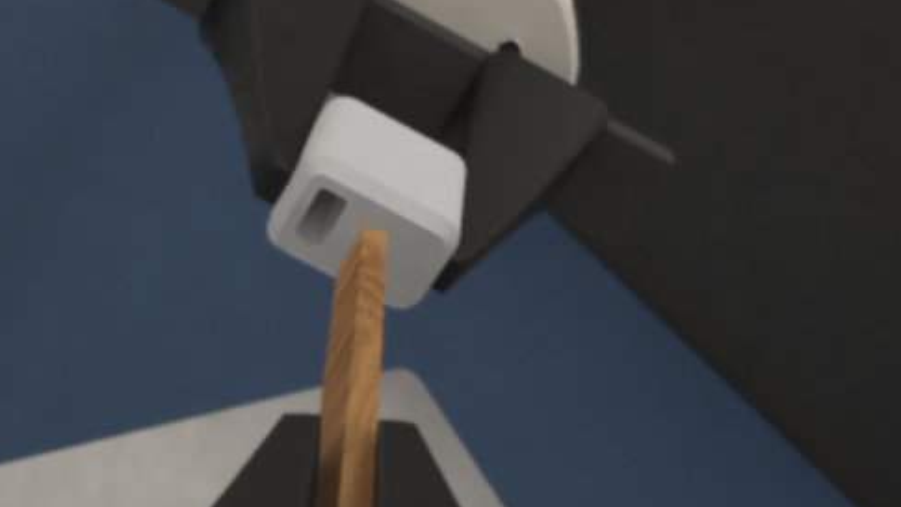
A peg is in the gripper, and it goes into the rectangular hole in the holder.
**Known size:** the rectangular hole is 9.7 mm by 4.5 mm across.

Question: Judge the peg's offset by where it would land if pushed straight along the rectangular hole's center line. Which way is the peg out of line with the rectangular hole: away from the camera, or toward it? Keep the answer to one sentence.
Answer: It is out of line toward the camera.
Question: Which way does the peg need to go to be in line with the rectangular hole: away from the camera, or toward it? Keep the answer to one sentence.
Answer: It needs to go away from the camera.
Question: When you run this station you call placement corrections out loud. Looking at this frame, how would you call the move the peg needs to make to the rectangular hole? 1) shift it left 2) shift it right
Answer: 1
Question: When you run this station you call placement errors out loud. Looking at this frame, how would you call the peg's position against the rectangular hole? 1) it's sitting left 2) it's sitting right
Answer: 2
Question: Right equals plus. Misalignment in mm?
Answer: 6.8 mm
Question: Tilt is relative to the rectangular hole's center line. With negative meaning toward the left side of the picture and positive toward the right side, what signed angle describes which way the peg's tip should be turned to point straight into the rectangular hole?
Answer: +5.7°
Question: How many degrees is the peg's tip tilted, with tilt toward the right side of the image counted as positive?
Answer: -5.7°
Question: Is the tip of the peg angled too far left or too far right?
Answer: Too far left
